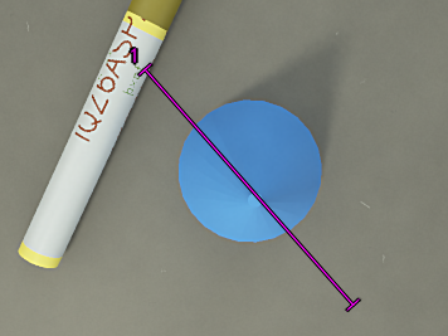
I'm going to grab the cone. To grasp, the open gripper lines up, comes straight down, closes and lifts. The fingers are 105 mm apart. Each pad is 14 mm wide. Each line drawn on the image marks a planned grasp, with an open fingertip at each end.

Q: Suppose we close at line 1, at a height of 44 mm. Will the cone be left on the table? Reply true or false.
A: false
